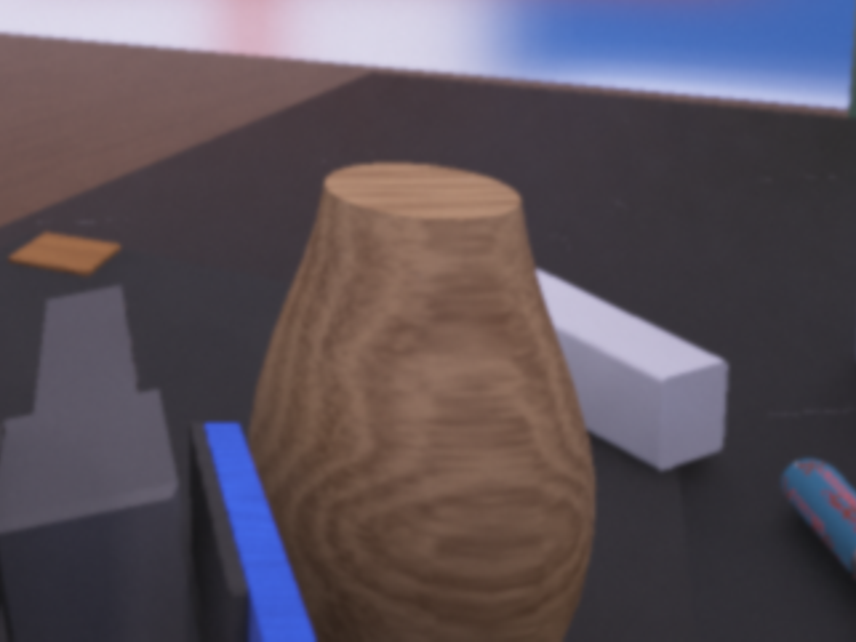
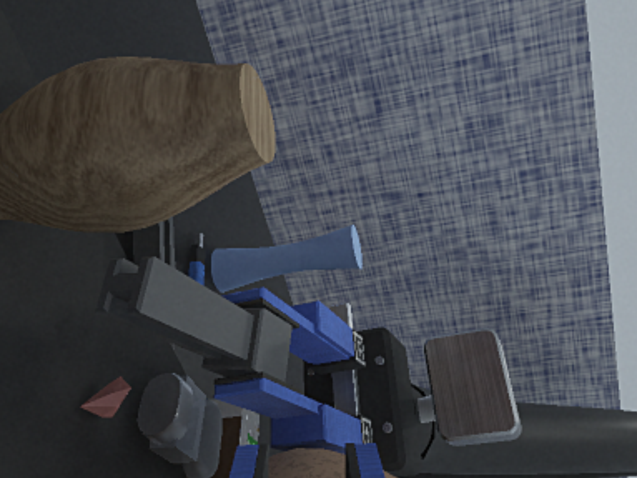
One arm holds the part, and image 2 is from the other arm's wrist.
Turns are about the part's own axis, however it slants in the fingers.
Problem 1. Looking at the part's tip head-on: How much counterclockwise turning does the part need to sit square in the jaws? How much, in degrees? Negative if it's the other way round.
10

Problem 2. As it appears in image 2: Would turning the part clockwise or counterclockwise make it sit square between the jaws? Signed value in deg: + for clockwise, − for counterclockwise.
-10

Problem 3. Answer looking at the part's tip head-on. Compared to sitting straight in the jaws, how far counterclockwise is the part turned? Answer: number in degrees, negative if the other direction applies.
-10

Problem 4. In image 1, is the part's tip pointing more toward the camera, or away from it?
away

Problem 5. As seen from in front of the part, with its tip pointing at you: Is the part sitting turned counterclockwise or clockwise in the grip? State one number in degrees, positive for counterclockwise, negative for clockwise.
-10
